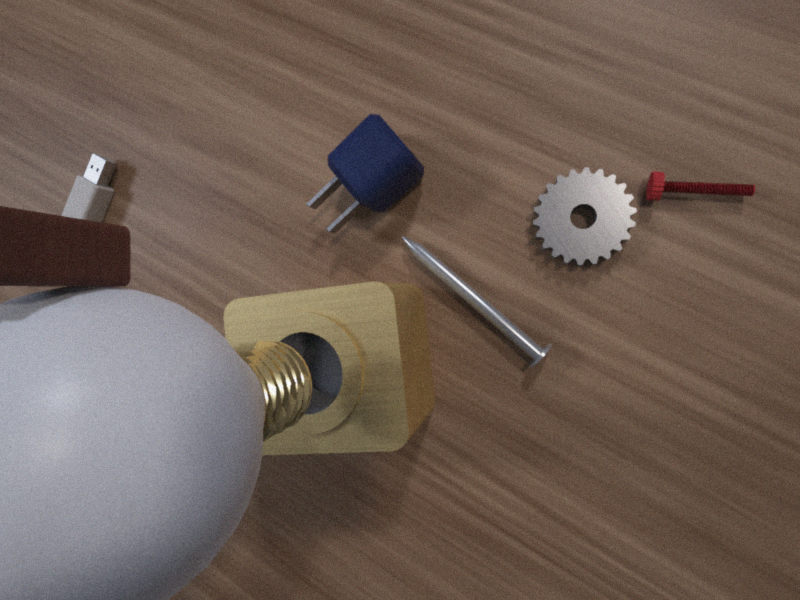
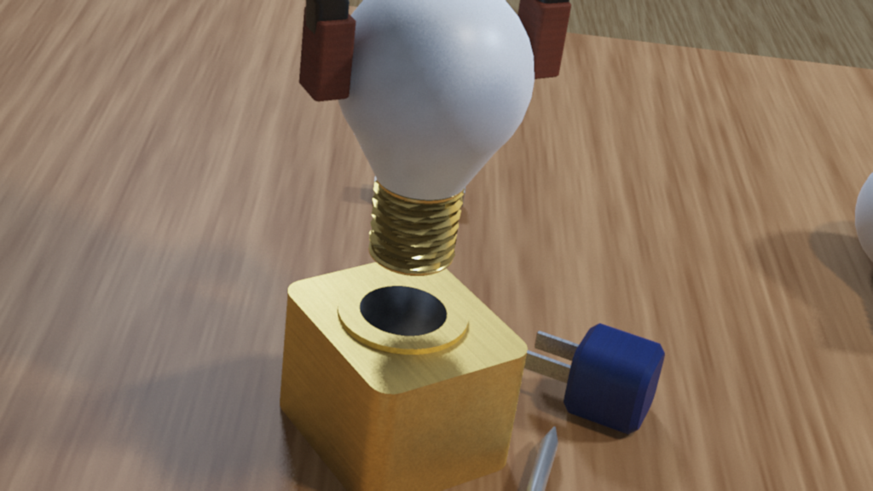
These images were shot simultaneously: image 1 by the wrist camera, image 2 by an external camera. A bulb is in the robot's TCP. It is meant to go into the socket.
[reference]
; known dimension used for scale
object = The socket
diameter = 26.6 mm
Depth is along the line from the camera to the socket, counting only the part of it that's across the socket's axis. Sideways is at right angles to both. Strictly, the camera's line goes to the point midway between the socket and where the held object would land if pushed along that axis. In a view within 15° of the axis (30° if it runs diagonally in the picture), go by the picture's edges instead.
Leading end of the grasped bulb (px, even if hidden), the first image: (272, 384)
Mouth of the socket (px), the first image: (303, 373)
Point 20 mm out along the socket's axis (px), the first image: (272, 384)
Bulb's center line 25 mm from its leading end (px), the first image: (217, 404)
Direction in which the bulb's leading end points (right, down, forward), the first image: [0.26, -0.02, 0.97]
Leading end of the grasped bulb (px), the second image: (410, 254)
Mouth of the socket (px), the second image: (403, 310)
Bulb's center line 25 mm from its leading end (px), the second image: (420, 179)
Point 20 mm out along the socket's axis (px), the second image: (410, 254)
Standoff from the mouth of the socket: 19.9 mm
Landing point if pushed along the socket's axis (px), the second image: (403, 310)
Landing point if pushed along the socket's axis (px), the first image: (303, 373)
